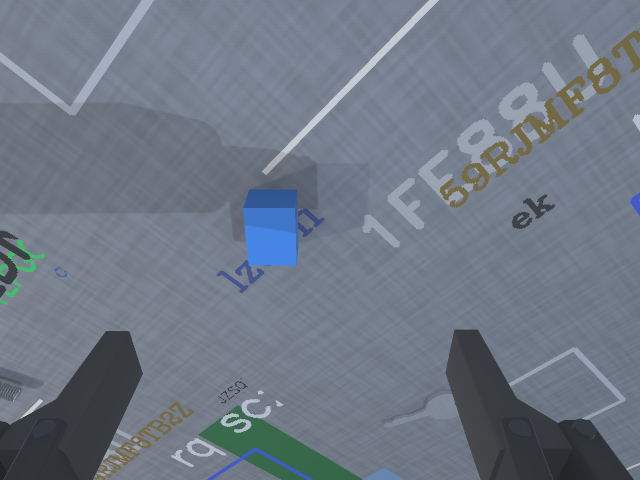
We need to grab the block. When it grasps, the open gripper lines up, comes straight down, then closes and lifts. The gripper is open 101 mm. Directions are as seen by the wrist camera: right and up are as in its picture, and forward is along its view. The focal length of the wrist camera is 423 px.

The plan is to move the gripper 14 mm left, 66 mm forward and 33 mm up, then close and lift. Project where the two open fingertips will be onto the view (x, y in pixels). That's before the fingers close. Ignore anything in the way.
[167, 247] and [378, 246]

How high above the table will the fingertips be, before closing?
28 mm

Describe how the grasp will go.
The fingers miss it, and close on air.

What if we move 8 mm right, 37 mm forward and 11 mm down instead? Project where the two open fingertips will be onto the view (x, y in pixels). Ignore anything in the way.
[195, 356] and [441, 356]
